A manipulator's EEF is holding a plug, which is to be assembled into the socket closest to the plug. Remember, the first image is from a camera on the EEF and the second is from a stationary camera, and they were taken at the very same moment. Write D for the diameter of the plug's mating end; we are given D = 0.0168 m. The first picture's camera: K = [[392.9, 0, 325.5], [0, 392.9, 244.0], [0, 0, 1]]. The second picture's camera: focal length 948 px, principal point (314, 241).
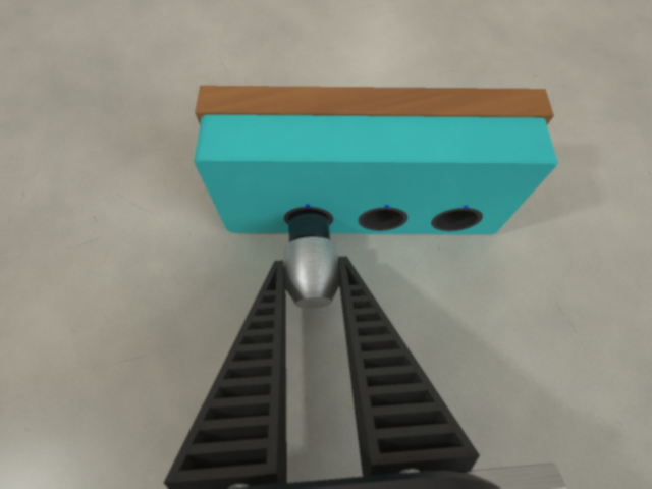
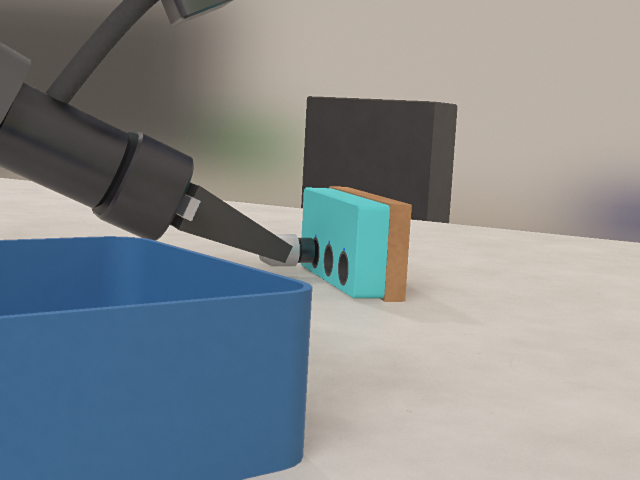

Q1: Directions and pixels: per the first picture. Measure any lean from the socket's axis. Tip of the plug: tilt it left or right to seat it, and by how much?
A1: Right by 4°
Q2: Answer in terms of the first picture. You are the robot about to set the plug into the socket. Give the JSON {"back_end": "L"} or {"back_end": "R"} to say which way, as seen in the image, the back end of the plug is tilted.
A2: {"back_end": "R"}
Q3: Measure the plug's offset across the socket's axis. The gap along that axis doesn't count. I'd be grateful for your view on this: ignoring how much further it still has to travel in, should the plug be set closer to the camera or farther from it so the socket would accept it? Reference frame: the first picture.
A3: farther
